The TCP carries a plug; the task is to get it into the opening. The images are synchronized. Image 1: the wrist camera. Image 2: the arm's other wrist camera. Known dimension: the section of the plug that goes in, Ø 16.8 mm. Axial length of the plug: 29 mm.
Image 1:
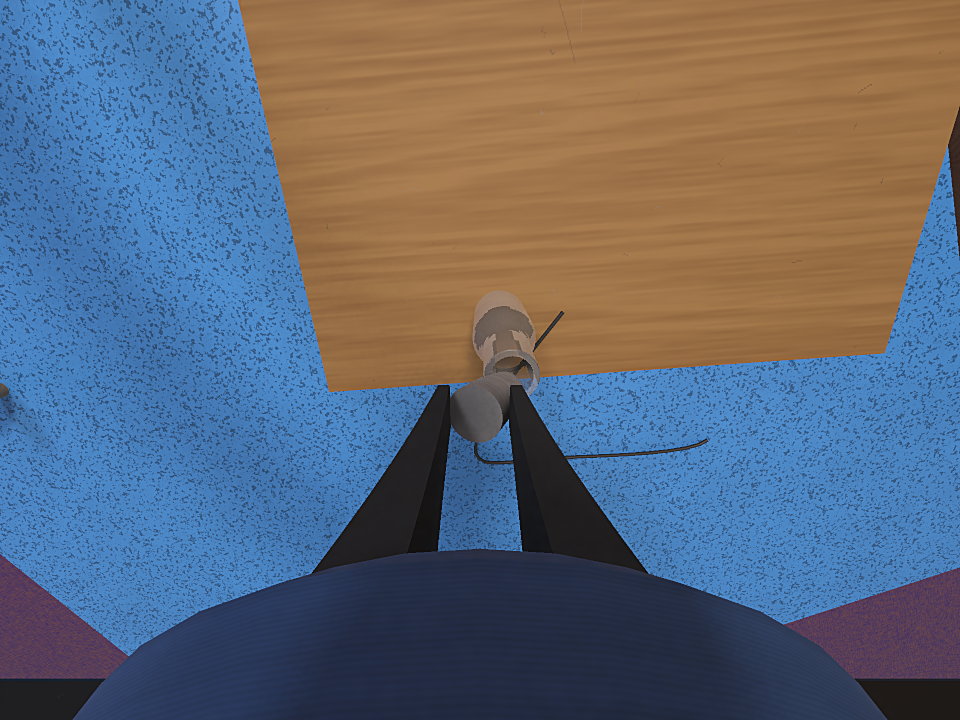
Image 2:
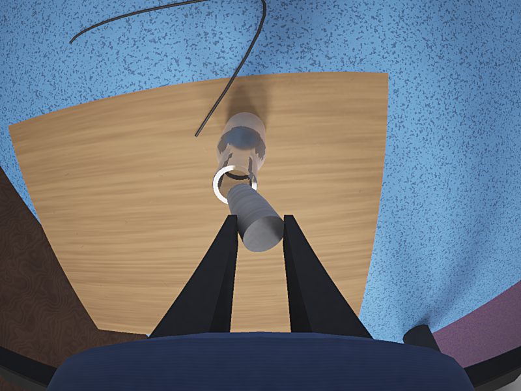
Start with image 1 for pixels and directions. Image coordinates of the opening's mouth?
[512, 376]

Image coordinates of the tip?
[505, 388]

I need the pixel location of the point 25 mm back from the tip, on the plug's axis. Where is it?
[479, 410]

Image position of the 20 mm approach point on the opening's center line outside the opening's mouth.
[516, 398]

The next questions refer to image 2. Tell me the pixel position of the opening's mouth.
[234, 185]

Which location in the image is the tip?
[240, 195]

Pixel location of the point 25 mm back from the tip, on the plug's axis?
[261, 228]

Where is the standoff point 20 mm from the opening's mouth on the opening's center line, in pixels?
[231, 205]

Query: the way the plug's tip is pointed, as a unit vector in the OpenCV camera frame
[-0.38, -0.52, 0.77]

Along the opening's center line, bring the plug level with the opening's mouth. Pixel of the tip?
[241, 185]

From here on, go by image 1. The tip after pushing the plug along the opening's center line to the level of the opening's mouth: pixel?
[503, 377]

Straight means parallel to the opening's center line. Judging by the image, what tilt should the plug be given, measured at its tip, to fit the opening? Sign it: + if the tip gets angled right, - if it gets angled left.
-20°

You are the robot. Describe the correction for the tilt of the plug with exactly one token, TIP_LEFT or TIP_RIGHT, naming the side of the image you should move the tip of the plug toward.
TIP_LEFT

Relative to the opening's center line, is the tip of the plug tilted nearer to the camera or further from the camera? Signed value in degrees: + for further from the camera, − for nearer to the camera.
12

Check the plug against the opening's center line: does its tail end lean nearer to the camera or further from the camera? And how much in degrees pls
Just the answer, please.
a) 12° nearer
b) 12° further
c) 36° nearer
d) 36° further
a

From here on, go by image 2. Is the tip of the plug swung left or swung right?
It's swung left.

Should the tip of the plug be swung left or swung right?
It should be swung right.
